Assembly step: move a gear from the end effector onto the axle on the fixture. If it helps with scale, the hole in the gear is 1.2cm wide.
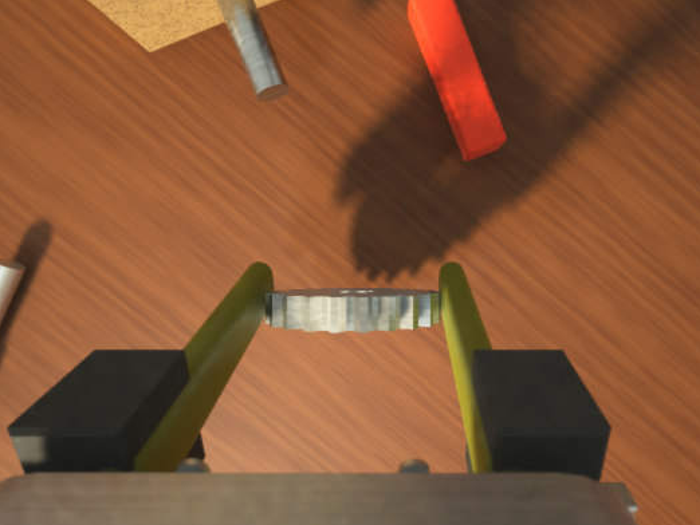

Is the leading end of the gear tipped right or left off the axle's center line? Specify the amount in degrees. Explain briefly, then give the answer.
Leading end at (354, 291)
10 mm back along its center line: (354, 320)
If it were straight, that would be at (365, 318)
The difference has a component of 10.8 px left
At about 2.91 px/mm, that's 10.8 / 2.91 = 3.7 mm
Its tail end leans asin(3.7 / 10) = 22° that way, so its leading end points right
=> right, 22 degrees
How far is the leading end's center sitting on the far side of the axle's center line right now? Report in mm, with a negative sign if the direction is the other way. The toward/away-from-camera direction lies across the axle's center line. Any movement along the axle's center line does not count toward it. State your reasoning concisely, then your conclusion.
Leading end at (354, 291), axle at (273, 93)
Gap along the axis ≈ 73.3 mm
Pushed straight on, it lands at (273, 91)
Its miss has a component of 1.3 px toward the camera
Scale that way ≈ 1.25 px/mm
Offset = 1.3 / 1.25 = 1.0 mm
=> -1.0
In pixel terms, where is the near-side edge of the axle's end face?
(270, 86)
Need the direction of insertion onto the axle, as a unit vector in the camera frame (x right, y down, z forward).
[-0.37, -0.93, -0.03]
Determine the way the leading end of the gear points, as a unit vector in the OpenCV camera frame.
[0.00, -1.00, -0.02]
